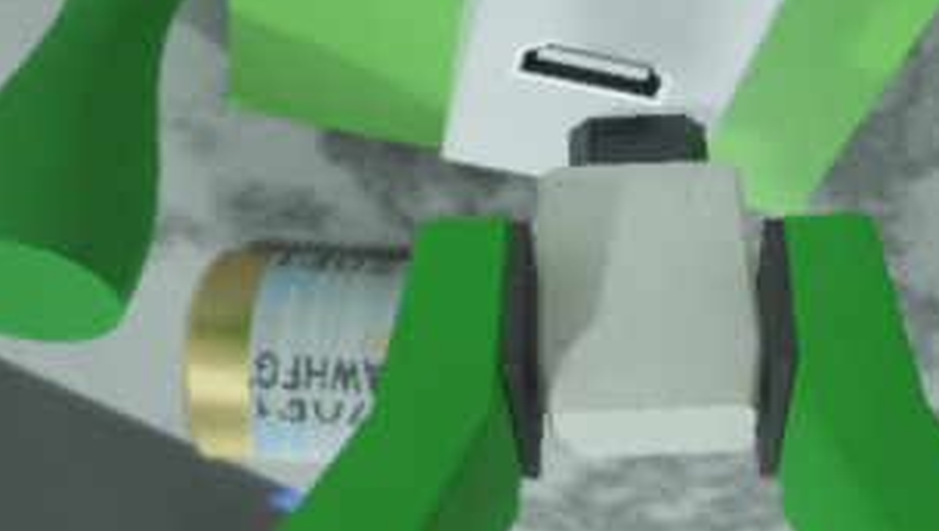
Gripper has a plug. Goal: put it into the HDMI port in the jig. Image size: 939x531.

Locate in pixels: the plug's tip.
[636, 130]
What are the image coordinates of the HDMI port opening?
[593, 69]
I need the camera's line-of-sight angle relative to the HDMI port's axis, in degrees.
47 deg
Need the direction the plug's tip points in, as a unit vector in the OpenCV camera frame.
[-0.05, -0.73, 0.68]
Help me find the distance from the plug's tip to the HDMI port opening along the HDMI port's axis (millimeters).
4 mm
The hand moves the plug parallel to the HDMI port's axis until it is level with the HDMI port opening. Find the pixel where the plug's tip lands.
[637, 103]
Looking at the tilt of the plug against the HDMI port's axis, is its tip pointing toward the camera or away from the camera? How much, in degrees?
away, 10 deg
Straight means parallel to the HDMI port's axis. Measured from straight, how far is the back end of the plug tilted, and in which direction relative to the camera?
10°, toward the camera
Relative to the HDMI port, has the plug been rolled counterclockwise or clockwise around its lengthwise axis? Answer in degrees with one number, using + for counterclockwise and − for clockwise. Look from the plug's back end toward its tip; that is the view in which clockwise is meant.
+17
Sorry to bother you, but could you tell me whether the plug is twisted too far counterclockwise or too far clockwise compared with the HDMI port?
Counterclockwise
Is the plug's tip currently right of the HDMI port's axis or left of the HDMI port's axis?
right
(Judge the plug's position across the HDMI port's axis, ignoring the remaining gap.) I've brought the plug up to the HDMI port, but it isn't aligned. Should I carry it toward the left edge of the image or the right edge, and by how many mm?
The left edge, 5 mm
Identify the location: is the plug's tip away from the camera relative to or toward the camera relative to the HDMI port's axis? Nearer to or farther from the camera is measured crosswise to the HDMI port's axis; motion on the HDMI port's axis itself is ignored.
away
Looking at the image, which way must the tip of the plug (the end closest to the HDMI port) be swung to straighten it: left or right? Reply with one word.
right
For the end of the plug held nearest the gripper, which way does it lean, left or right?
right
